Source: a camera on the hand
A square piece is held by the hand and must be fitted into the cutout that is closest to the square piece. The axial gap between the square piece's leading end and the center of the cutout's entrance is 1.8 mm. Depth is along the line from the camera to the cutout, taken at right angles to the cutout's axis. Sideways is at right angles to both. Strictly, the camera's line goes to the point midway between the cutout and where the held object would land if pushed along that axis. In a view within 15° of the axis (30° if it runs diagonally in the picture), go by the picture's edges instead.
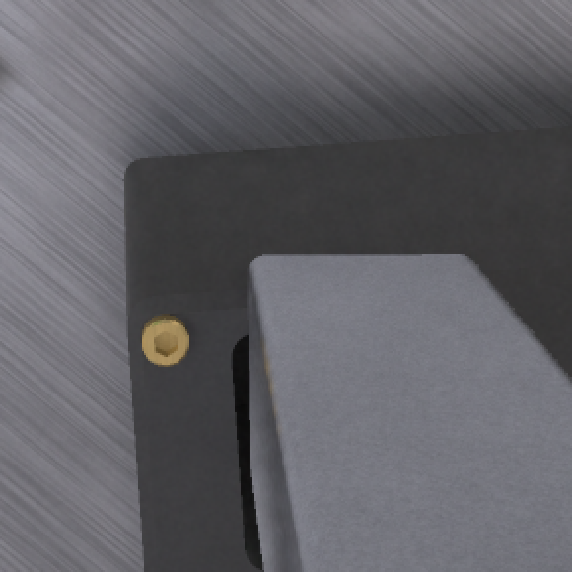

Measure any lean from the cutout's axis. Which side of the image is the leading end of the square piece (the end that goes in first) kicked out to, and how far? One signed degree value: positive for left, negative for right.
-2°

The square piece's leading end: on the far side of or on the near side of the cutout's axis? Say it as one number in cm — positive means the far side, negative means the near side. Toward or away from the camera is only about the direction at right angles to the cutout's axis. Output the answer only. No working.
-1.0

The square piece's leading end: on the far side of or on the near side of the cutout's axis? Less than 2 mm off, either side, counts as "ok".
near side

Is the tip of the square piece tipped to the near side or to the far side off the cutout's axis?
far side

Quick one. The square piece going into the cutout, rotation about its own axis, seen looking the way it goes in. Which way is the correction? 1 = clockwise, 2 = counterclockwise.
2

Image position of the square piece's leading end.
(365,372)

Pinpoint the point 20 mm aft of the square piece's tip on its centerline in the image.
(390,435)

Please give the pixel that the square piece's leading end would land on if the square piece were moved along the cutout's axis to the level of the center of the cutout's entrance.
(362,366)
